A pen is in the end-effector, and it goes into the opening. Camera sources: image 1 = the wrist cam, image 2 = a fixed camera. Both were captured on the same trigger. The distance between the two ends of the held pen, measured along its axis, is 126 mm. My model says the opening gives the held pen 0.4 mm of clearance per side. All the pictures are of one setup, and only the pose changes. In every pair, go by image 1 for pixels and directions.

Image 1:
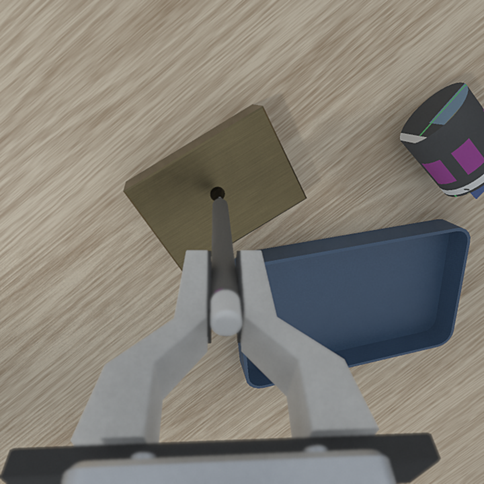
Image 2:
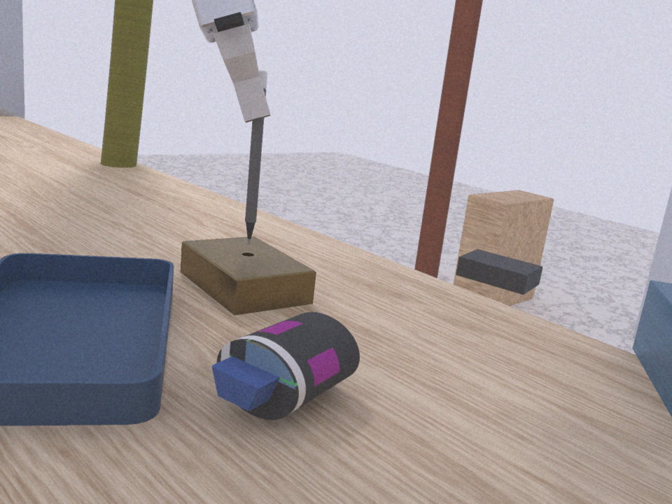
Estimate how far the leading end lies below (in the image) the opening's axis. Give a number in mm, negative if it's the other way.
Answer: 0.0

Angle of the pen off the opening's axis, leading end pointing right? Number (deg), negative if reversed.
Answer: 9

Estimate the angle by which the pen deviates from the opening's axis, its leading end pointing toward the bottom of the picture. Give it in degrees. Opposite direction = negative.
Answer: 0

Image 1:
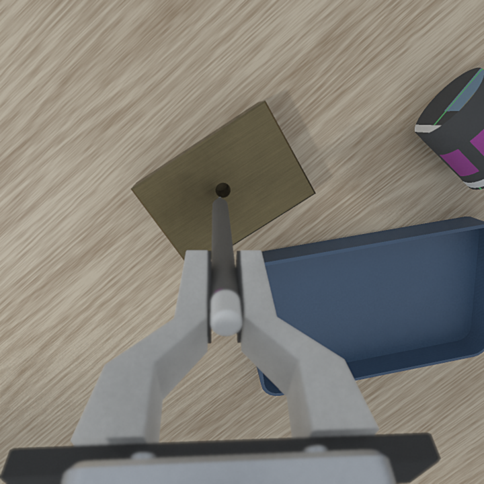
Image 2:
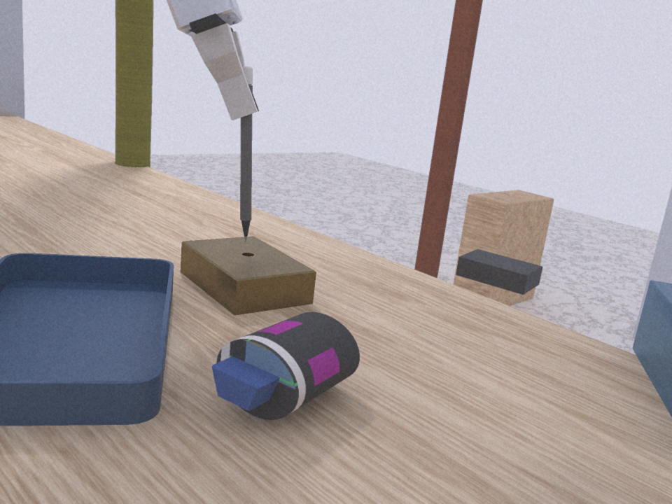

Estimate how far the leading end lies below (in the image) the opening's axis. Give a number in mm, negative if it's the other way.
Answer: 2.6

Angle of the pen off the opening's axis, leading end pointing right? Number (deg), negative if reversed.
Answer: 3

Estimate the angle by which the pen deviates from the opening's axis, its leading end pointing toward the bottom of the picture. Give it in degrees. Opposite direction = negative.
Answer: -4

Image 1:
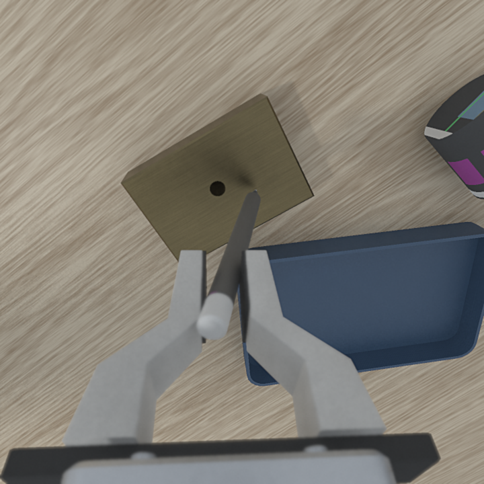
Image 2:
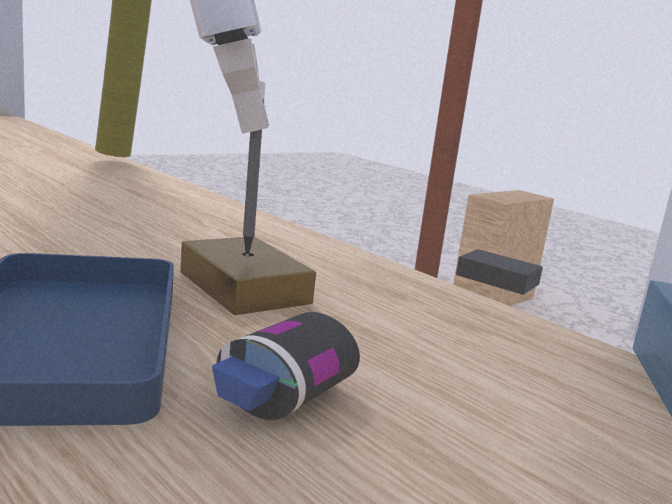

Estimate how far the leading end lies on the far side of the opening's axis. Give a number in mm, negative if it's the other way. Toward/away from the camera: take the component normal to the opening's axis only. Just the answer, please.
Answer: 7.1

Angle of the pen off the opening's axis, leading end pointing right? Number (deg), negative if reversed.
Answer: 13

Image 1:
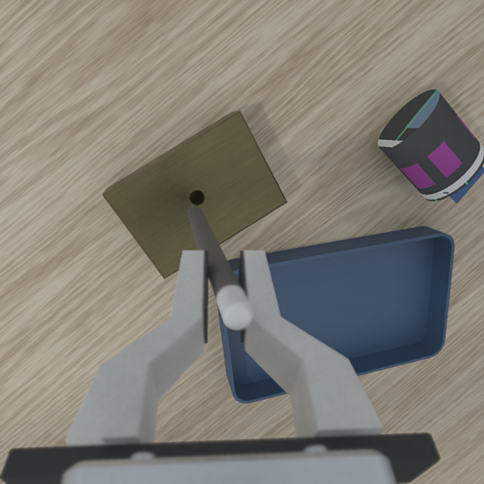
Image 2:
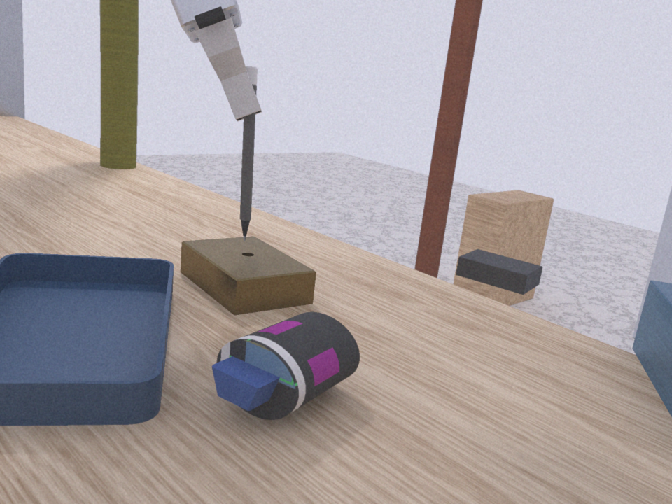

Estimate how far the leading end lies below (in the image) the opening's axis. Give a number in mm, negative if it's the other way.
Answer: 3.4

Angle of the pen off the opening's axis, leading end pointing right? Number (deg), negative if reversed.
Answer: 0

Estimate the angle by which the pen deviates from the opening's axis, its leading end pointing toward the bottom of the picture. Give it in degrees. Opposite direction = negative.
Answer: -2

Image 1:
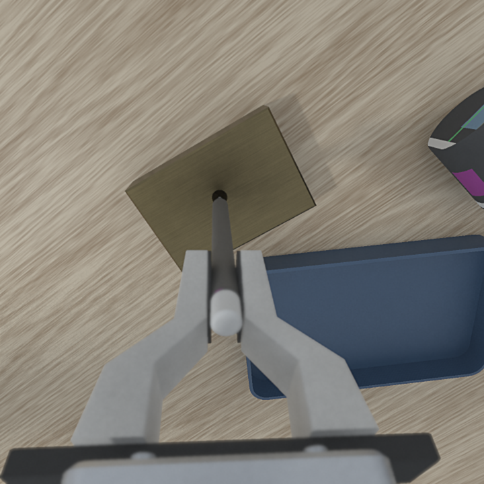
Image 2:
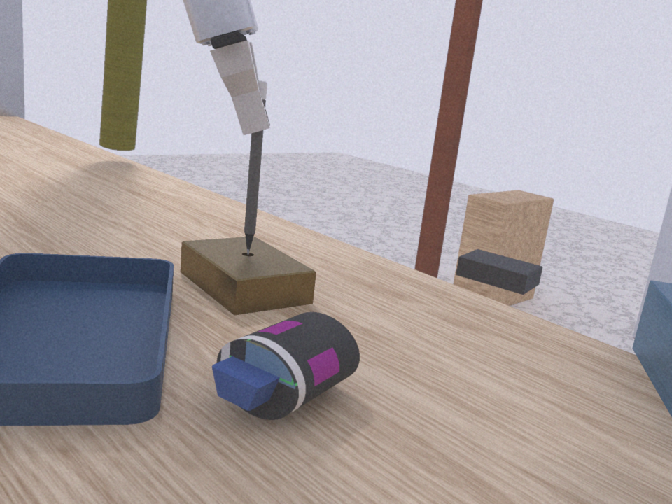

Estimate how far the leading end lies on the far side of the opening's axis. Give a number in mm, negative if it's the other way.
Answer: 0.0

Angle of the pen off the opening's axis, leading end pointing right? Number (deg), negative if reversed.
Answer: 0

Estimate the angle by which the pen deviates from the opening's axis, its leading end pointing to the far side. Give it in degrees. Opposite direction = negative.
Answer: 0
